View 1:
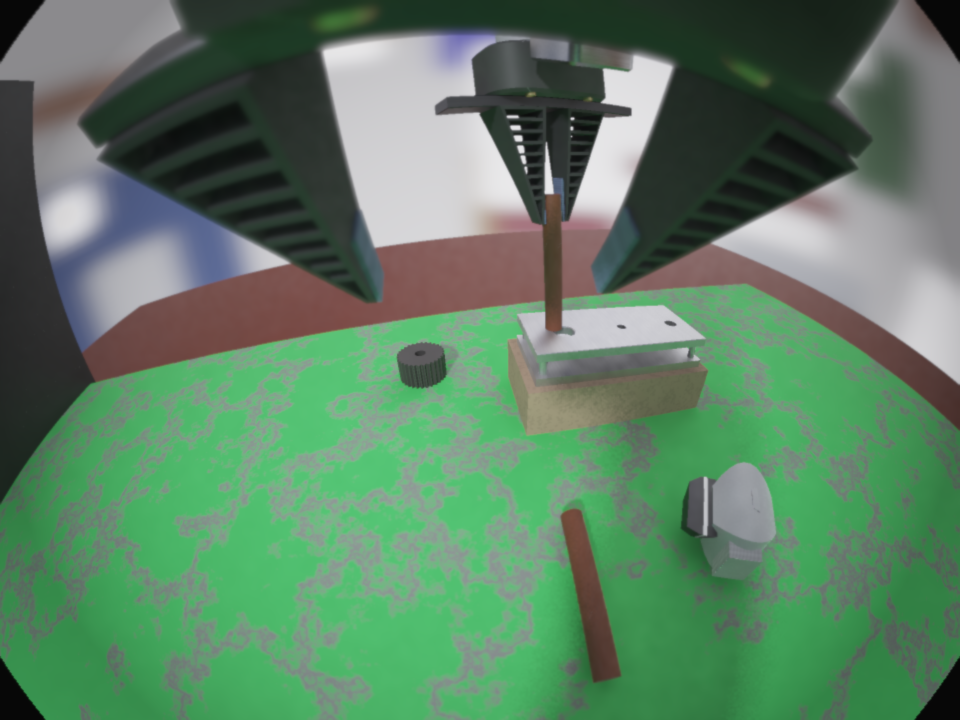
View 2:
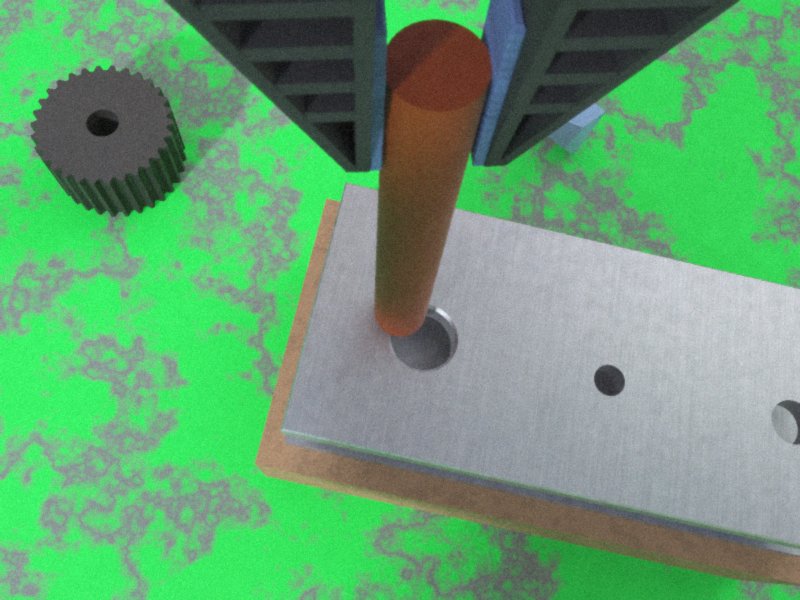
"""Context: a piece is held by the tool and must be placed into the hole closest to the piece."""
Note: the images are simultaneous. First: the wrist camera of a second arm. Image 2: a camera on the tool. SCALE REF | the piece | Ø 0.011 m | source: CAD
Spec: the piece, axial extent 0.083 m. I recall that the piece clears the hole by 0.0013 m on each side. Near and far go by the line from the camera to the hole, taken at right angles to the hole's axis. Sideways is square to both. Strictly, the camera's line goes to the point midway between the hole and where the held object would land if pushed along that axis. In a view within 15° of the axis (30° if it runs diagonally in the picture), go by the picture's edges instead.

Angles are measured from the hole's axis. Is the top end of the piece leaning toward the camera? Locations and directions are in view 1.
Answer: Yes
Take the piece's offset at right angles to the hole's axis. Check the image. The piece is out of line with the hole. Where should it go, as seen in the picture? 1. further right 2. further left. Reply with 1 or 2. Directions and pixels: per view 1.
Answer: 1
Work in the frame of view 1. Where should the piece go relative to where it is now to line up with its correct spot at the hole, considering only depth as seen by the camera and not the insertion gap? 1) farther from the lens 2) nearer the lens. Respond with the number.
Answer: 2
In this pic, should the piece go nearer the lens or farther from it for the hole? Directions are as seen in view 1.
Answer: Nearer
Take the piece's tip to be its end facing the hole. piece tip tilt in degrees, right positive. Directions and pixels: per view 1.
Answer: 3
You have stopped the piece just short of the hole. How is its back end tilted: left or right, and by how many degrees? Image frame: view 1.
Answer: Left, 3°
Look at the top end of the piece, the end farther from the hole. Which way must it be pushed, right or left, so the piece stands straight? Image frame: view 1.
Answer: Right
